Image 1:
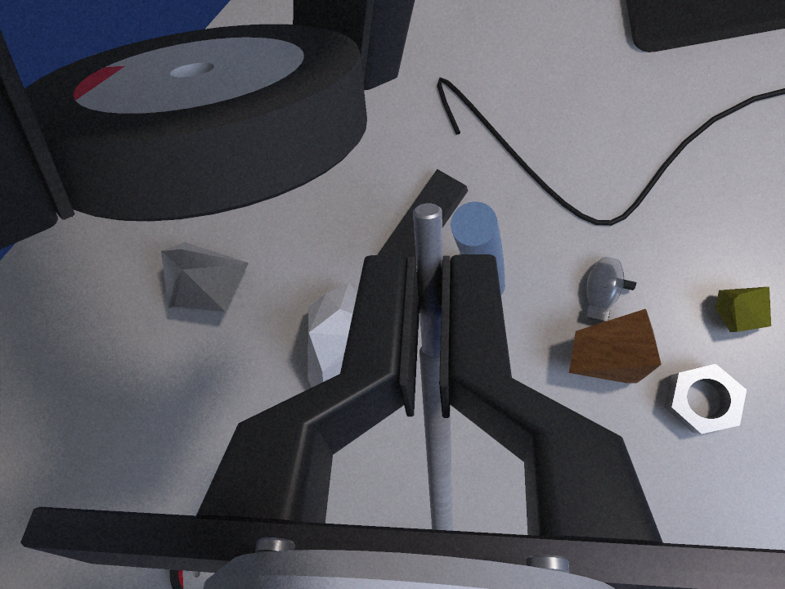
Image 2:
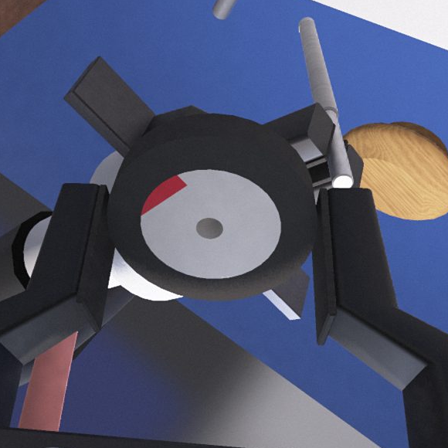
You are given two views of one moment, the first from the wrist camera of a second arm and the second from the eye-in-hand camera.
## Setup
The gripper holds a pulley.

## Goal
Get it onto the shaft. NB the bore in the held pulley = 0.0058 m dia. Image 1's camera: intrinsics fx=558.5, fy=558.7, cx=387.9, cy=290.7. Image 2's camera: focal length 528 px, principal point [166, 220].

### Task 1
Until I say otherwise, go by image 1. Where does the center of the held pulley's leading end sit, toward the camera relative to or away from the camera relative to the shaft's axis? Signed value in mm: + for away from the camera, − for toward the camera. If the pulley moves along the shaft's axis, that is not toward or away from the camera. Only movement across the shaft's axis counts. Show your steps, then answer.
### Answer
Image 1: leading end at [213, 141], shaft at [427, 209]
Image 2: leading end at [212, 200], shaft at [343, 183]
Let g be the gap along the axis, d the offset away from image 1's camera, and s the offset to the right in image 1
s ≈ -33.0 mm
In image 1 it looks 11.6 mm out along the axis: 0.86 g + 0.5 d + 0.09 s = 11.6
In image 2 it looks -28.5 mm across the axis (right is positive): 0.82 d + 0.58 s = -28.5
Solving: g = 23.6 mm, d = -11.4 mm
=> -11.4
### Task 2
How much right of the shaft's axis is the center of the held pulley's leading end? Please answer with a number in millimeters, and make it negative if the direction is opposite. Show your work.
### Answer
Leading end at [213, 141], shaft at [427, 209]
Gap along the axis ≈ 23.8 mm
Pushed straight on, it lands at [252, 271]
Its miss has a component of 181.9 px left
Scale that way ≈ 5.52 px/mm
Offset = 181.9 / 5.52 = 33.0 mm
=> -33.0
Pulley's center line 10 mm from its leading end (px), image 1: [192, 70]
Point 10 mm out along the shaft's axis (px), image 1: [425, 161]
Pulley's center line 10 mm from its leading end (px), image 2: [209, 228]
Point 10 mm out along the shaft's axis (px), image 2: [348, 205]
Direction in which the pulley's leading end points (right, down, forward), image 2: [0.13, -0.62, 0.77]
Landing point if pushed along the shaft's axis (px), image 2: [217, 147]
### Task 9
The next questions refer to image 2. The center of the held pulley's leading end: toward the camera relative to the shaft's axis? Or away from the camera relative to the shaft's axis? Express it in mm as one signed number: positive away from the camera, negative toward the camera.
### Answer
-14.7
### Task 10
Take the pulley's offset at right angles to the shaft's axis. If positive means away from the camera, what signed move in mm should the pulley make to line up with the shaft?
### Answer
+14.7 mm
